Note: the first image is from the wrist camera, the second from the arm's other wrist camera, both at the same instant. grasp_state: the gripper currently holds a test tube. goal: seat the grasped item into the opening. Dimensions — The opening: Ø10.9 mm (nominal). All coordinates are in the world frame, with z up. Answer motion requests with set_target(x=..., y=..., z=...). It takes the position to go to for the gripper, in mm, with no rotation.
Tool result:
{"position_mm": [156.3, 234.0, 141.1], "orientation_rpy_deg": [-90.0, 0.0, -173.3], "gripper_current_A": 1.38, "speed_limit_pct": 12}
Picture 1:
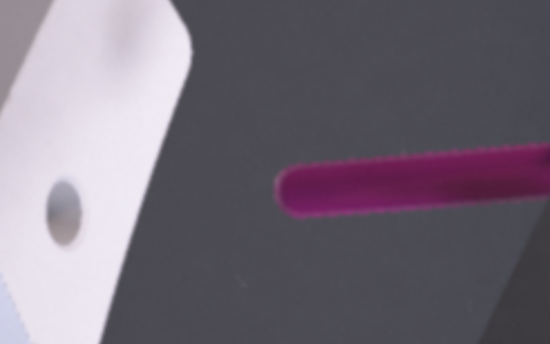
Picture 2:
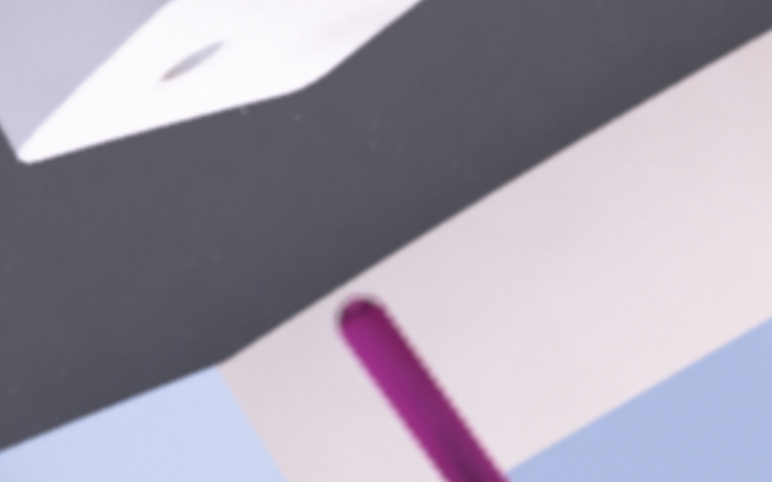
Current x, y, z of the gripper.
[156.3, 234.0, 141.1]
